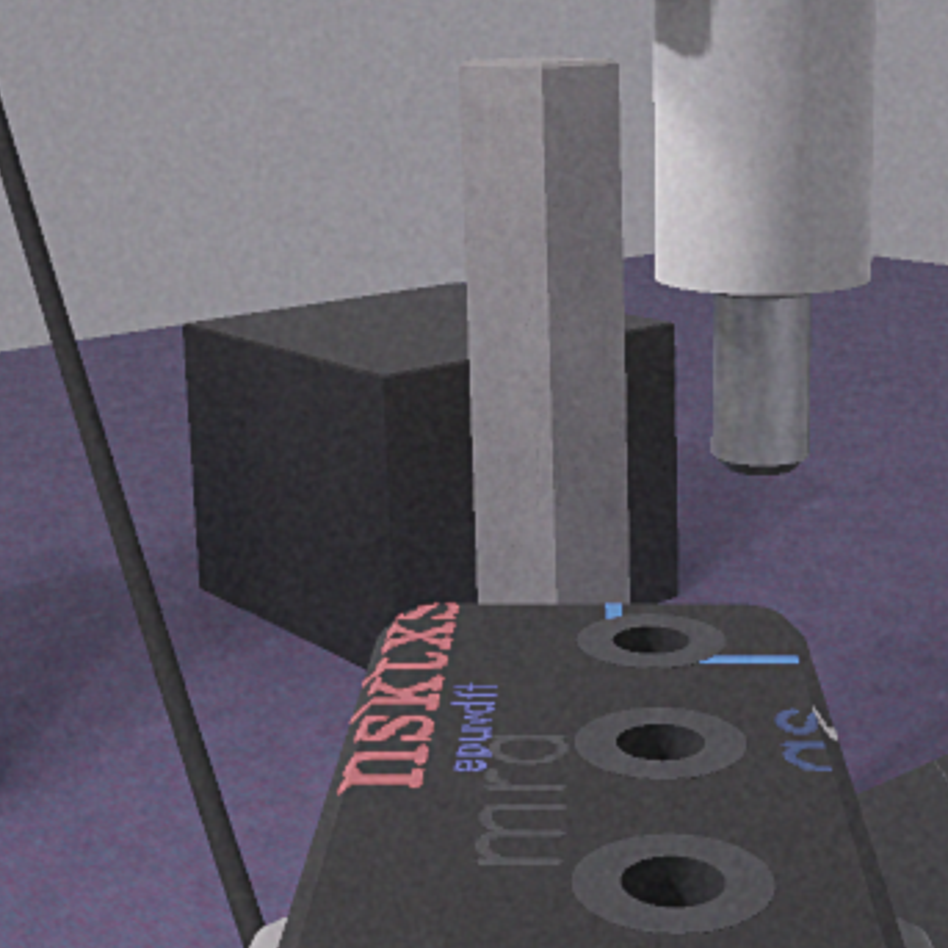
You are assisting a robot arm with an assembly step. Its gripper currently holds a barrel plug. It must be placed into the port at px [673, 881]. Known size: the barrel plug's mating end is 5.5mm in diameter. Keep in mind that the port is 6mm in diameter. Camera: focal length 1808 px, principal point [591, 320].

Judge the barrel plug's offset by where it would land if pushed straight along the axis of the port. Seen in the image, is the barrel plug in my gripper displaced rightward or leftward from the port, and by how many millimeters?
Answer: Rightward, 4.6 mm

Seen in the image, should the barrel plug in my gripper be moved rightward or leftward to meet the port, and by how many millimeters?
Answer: Leftward, 4.6 mm

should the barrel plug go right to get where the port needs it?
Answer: no

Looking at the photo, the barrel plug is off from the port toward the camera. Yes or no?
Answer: No
